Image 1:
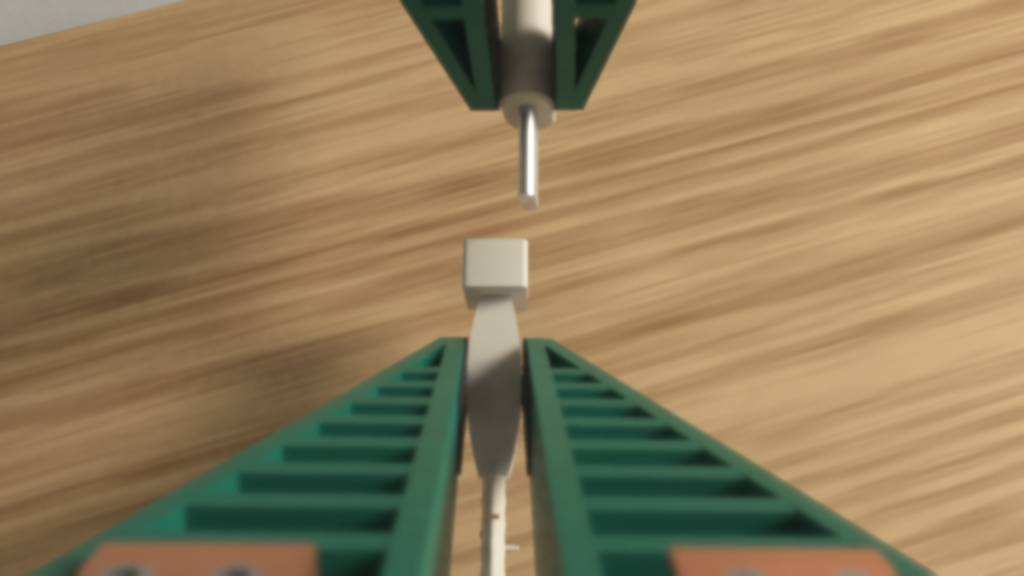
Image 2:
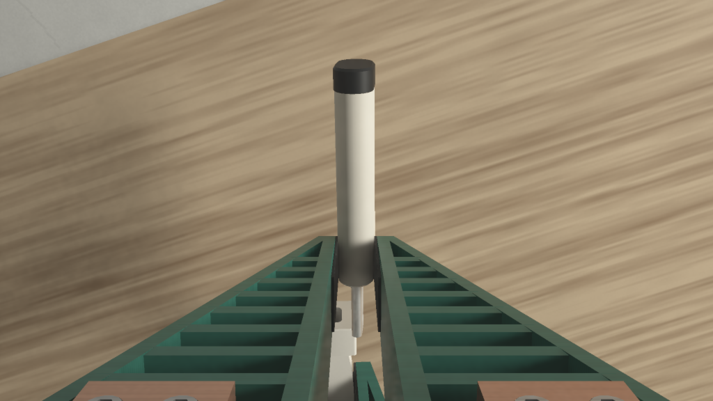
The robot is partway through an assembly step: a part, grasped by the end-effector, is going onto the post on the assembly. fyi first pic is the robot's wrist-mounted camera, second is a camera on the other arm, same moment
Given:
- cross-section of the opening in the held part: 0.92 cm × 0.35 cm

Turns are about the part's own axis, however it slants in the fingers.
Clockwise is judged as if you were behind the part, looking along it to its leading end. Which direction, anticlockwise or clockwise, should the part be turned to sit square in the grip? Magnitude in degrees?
clockwise, 2 degrees
